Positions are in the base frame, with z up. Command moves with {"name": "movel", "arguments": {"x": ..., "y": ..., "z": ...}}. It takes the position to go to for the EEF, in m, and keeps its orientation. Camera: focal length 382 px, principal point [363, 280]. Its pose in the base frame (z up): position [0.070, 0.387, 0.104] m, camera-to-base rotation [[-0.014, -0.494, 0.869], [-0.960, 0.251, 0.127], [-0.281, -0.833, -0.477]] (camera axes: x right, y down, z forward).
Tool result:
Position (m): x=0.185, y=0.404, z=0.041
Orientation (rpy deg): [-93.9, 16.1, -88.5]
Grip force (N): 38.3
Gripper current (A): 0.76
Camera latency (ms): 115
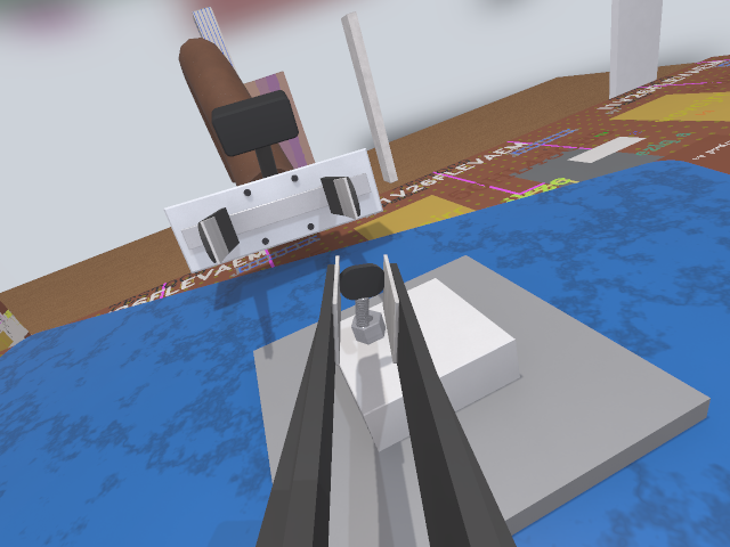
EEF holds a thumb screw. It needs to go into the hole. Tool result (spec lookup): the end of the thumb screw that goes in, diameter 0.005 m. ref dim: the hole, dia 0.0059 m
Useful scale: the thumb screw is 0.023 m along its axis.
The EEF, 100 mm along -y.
{"name": "movel", "arguments": {"x": 0.185, "y": 0.304, "z": 0.041}}
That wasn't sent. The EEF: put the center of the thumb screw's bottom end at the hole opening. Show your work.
Now at x=0.185, y=0.404, z=0.041
Move by x=0.020, y=0.002, z=-0.011
x: 0.185 + 0.020 = 0.205
y: 0.404 + 0.002 = 0.406
z: 0.041 - 0.011 = 0.030
=> {"name": "movel", "arguments": {"x": 0.205, "y": 0.406, "z": 0.030}}
